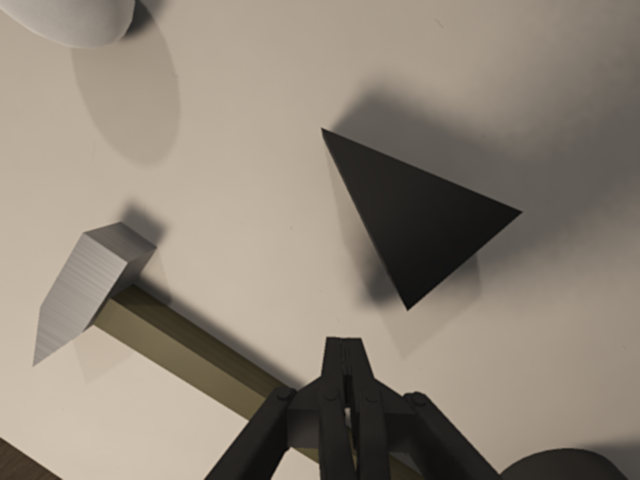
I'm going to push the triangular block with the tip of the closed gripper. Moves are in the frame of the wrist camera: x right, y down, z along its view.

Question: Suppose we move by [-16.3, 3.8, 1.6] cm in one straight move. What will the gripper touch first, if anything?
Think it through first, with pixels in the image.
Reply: Path of the gripper's tip: [342, 352] to [22, 413]
Height above the table: 3.2 cm to 3.2 cm
Nothing is in the way.
Answer: Nothing

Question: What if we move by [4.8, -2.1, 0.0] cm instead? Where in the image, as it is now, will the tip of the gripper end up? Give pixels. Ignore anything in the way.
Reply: [447, 305]
